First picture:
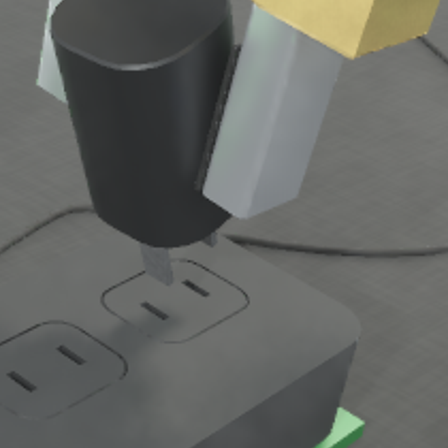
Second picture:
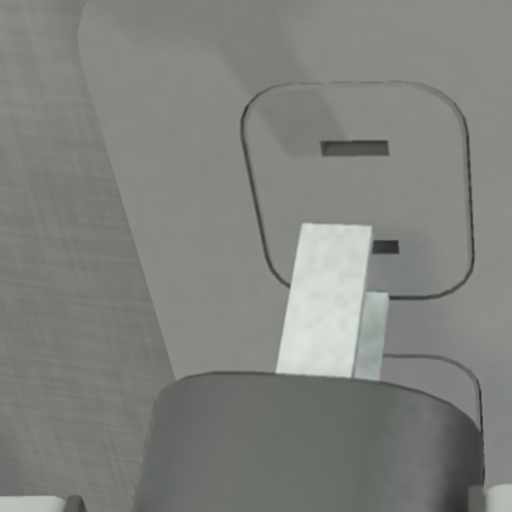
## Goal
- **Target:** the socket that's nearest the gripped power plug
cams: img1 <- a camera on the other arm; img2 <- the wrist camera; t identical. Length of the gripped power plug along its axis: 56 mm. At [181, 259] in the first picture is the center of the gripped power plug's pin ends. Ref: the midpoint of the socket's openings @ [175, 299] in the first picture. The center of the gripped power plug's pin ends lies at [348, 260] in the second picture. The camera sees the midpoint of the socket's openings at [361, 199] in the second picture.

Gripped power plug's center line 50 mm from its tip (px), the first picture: [143, 40]
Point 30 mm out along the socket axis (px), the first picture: [197, 164]
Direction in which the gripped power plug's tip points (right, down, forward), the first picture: [0.18, 0.55, 0.82]
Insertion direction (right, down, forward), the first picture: [-0.09, 0.71, 0.69]
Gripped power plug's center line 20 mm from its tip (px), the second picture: [318, 464]
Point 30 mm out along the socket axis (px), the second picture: [317, 430]
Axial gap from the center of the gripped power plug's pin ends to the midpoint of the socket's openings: 9.4 mm
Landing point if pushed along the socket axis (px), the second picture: [360, 199]
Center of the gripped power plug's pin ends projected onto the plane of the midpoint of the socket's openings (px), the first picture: [175, 299]
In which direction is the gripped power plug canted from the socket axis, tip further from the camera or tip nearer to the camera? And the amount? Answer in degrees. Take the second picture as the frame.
Nearer, 20 deg
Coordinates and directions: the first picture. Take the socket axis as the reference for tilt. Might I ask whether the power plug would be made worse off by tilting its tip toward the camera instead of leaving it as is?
No
